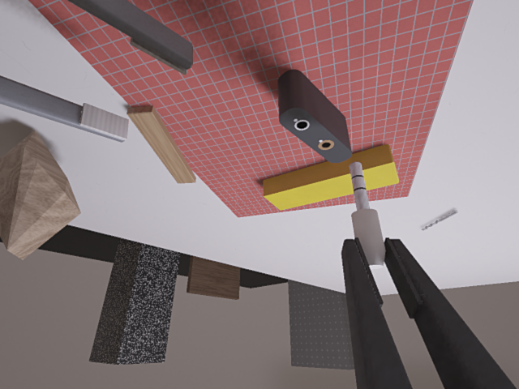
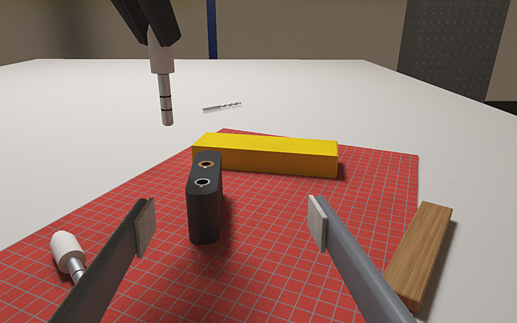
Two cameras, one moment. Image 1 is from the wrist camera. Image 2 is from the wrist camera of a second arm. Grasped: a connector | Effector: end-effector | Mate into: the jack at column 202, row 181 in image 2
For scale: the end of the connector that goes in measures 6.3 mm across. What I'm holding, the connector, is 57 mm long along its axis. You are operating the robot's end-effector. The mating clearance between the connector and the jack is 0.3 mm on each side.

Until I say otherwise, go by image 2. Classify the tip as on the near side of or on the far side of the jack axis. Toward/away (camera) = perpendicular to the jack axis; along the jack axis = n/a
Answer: far side
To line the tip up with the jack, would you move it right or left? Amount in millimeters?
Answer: right, 16.6 mm
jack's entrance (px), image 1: (302, 125)
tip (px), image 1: (354, 164)
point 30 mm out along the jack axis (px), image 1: (305, 167)
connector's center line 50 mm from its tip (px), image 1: (371, 253)
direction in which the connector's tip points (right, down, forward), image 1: [0.00, -0.89, 0.47]
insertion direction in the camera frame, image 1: [0.00, -0.89, 0.47]
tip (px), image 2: (168, 125)
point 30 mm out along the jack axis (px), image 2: (199, 131)
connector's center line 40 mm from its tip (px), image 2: (161, 53)
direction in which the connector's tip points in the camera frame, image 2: [-0.01, 0.92, 0.38]
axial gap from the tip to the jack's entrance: 28.1 mm
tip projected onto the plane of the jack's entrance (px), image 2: (172, 169)
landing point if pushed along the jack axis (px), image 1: (347, 124)
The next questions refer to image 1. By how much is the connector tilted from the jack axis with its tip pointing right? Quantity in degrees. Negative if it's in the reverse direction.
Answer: 0
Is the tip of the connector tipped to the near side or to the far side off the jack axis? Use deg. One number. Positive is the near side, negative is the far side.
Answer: 0
